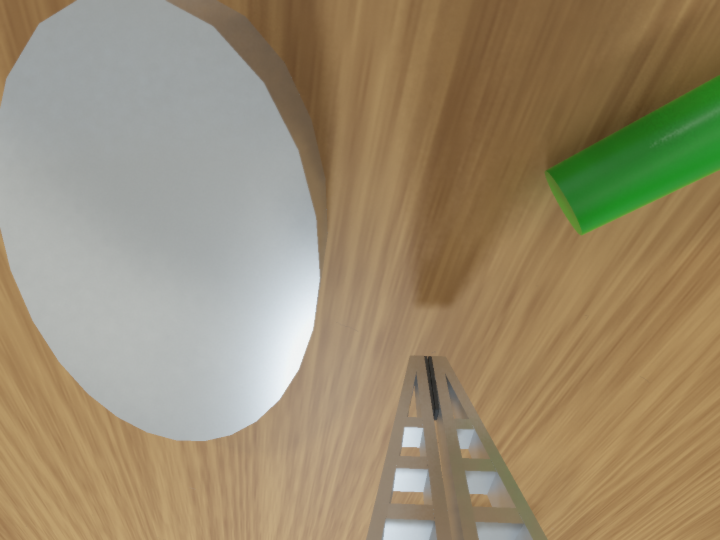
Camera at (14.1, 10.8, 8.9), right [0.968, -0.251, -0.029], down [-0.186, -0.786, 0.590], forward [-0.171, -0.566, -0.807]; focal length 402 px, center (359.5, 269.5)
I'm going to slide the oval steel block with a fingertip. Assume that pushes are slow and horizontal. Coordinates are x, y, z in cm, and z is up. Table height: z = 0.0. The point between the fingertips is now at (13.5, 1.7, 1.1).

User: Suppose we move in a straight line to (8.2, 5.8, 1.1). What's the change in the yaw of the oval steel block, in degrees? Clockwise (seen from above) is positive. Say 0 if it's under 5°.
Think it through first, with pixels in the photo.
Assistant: The push goes from (426, 361) to (191, 284).
In the photo, it goes mostly left.
The center of mass is at (183, 276). Projected to the push's height, it's at (181, 280).
The push's line passes through the center of mass.
Pushing left, through the center of mass, slides it with almost no turn.
Answer: 0

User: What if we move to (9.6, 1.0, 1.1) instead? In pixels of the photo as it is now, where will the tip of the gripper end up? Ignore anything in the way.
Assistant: (308, 394)
